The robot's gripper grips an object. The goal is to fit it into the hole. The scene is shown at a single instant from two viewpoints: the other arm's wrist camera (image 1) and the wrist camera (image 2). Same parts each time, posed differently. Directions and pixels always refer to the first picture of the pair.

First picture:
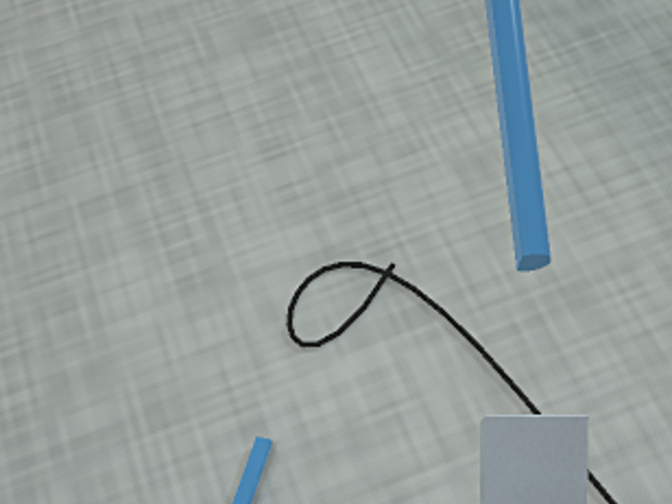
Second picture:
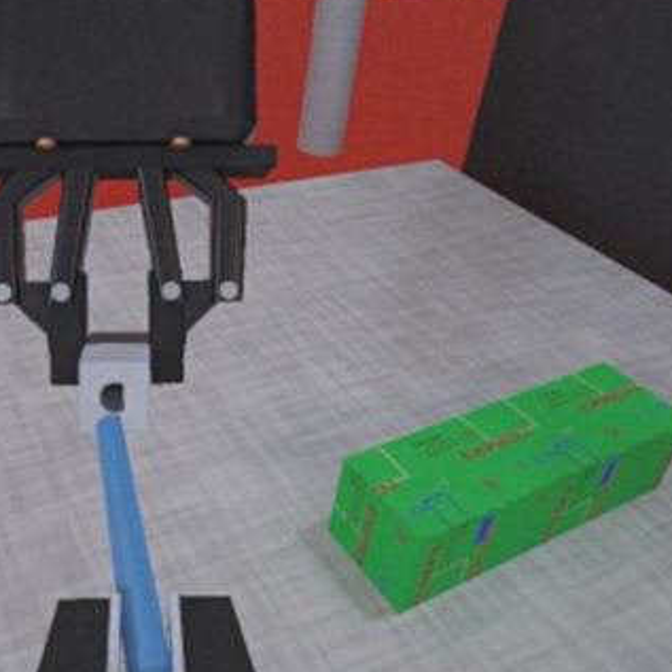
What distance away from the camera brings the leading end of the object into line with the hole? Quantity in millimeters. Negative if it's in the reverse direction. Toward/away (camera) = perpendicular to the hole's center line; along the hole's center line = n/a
-0.1
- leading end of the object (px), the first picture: [530, 263]

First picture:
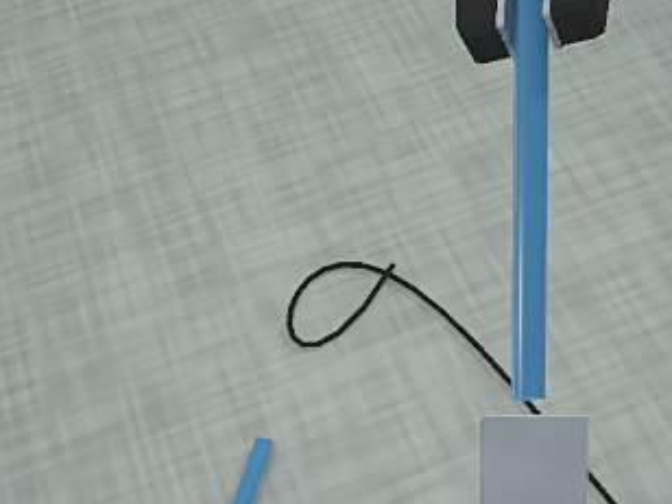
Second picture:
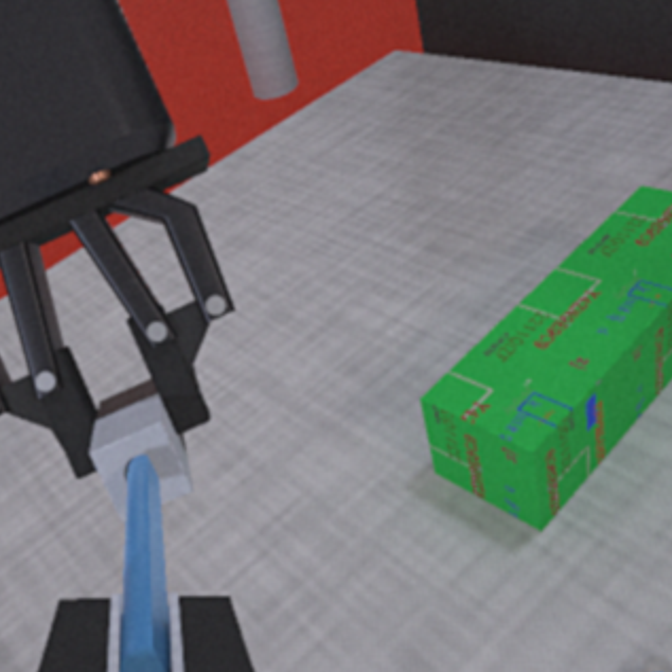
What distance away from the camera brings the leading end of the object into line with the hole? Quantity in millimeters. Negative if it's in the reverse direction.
1.3
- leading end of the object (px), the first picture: [524, 398]

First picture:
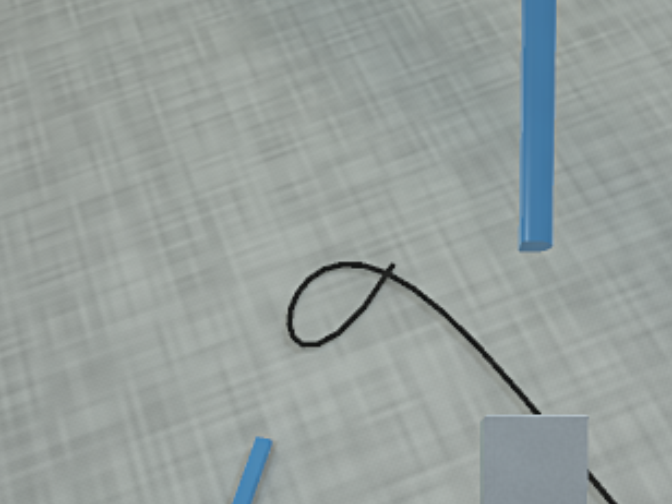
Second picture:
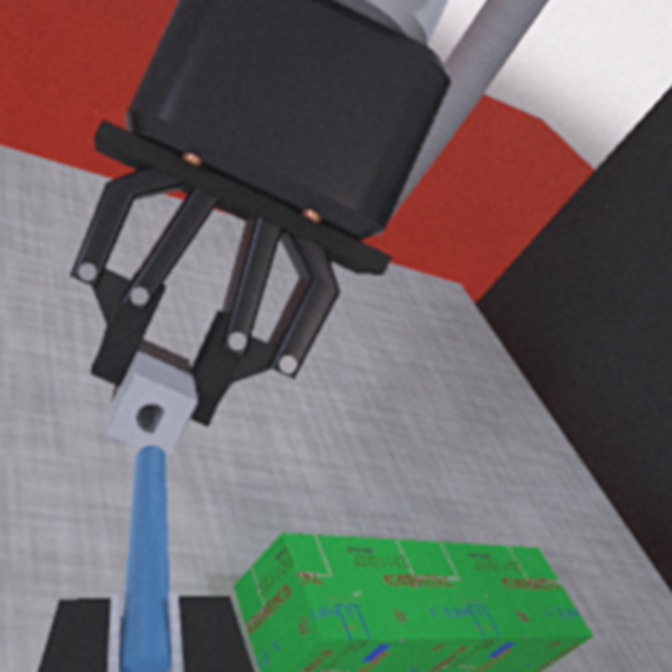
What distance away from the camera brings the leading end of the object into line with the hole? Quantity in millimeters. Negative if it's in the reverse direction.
0.0
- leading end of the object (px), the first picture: [531, 246]
